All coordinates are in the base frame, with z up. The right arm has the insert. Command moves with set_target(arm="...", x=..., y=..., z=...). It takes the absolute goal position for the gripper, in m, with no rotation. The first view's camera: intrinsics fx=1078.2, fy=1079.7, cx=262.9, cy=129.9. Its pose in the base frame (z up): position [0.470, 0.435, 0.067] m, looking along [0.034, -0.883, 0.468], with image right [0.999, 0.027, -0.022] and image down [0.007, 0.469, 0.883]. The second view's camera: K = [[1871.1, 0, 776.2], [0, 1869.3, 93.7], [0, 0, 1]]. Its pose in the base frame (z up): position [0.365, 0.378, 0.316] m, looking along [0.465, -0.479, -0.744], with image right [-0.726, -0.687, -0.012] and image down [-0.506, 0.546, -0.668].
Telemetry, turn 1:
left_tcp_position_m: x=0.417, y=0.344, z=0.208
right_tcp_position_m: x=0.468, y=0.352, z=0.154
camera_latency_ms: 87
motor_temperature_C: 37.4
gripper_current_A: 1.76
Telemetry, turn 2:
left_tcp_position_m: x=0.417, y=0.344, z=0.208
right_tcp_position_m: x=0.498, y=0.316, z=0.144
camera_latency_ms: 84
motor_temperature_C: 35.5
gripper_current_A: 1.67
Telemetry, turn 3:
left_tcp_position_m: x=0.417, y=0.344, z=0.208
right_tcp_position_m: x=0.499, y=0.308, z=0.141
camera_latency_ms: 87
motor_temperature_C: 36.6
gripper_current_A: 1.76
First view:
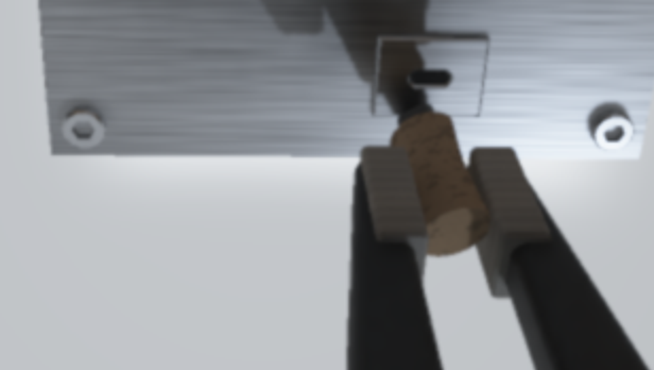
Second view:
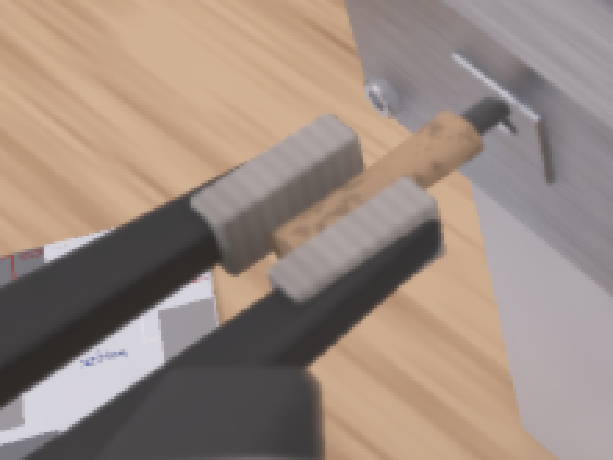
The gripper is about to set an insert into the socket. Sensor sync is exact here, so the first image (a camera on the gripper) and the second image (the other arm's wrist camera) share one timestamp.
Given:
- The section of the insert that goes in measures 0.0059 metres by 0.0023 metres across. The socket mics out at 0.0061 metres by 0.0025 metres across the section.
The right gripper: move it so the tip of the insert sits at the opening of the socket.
set_target(arm="right", x=0.501, y=0.307, z=0.136)
